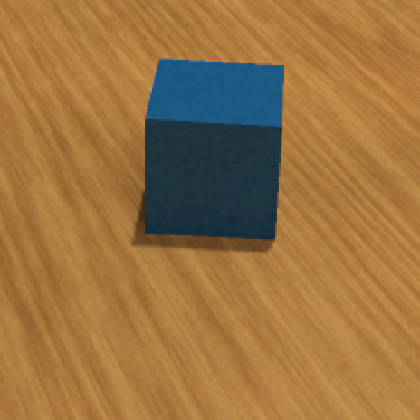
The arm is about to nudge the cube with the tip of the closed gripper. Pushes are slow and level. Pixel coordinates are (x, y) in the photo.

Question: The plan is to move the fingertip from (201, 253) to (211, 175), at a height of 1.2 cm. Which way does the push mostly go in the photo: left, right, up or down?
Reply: up

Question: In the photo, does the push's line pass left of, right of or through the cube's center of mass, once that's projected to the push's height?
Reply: Through it

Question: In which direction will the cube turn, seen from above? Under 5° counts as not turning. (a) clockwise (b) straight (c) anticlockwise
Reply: b
